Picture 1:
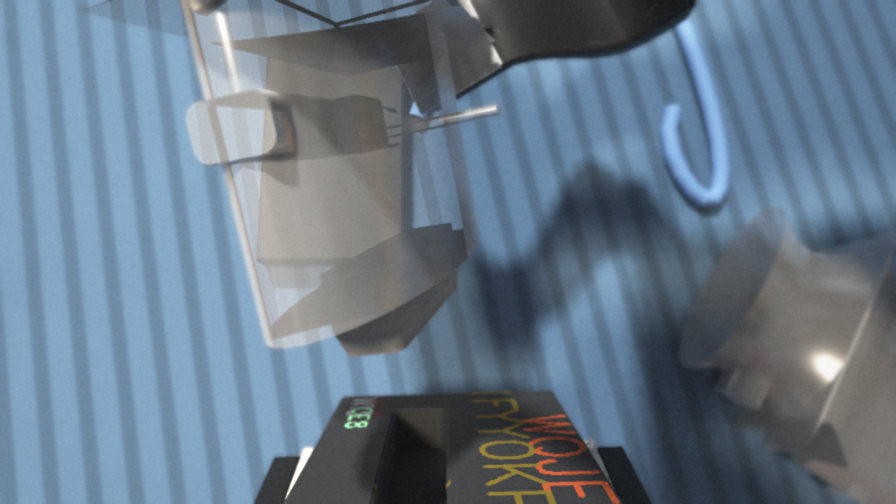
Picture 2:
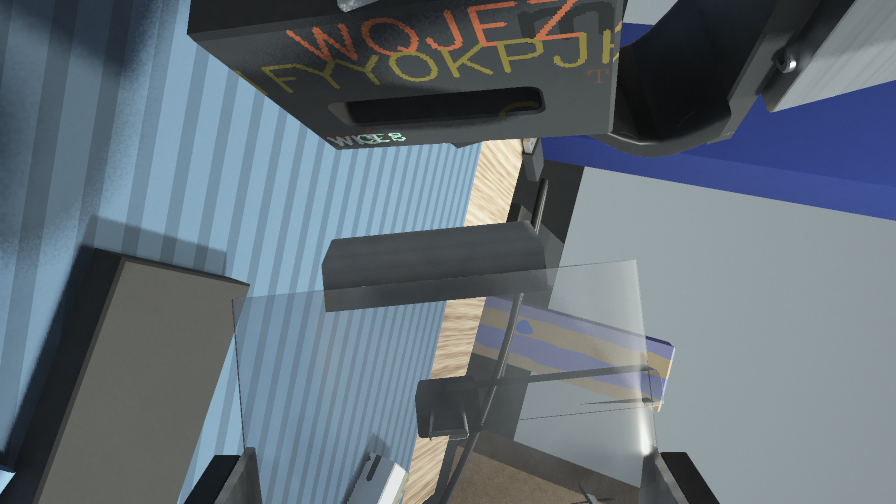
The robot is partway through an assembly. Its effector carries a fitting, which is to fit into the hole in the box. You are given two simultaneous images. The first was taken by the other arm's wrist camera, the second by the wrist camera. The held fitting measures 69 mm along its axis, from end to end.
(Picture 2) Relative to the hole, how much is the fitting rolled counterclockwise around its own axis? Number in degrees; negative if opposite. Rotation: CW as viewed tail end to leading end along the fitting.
-15.5
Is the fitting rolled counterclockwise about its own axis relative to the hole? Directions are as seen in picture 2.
No
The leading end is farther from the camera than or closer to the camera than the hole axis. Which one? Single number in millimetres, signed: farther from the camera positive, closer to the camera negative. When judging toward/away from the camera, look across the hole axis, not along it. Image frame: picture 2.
0.0
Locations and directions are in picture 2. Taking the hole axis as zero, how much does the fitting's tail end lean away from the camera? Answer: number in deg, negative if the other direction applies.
6.8
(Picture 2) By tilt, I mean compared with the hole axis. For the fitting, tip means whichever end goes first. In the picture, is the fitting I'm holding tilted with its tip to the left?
Yes
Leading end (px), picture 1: (411,315)
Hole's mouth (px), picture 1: (415,449)
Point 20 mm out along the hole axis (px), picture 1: (411,305)
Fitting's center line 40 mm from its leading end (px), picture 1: (349,6)
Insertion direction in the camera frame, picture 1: [0.03, 1.00, 0.07]
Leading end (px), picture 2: (430,231)
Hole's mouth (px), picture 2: (435,108)
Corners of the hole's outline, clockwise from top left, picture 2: (326,105), (538,86), (543,112), (350,126)
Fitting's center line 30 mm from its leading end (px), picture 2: (451,442)
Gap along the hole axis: 18.7 mm
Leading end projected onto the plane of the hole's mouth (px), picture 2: (436,108)
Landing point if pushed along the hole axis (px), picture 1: (415,450)
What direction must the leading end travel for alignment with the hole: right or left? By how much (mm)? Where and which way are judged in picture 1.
0.0 mm
